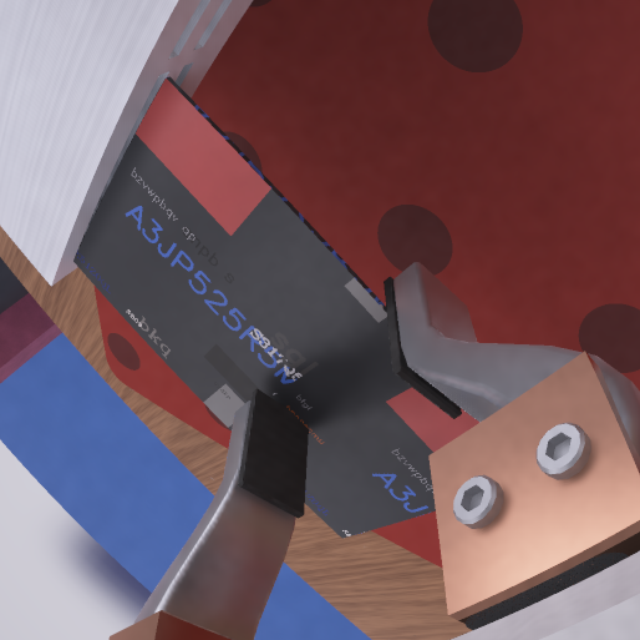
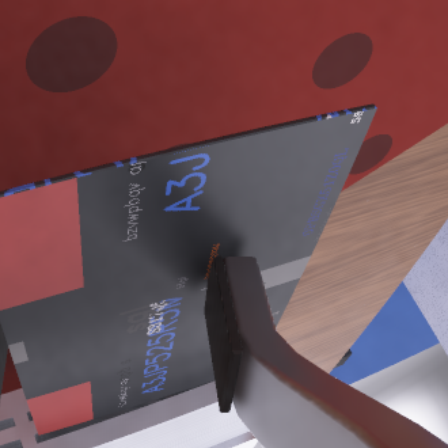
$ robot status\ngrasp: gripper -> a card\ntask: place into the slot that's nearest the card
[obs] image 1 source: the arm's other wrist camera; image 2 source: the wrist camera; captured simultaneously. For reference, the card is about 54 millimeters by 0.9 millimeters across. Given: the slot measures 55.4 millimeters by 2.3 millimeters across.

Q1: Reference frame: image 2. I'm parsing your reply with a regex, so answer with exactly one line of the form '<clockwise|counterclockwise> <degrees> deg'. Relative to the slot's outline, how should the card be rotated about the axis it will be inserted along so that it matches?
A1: counterclockwise 2 deg
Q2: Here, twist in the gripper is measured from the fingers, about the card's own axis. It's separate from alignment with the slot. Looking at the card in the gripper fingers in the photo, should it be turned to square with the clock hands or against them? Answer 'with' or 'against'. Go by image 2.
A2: with
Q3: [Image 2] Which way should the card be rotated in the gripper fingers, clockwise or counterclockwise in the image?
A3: Clockwise
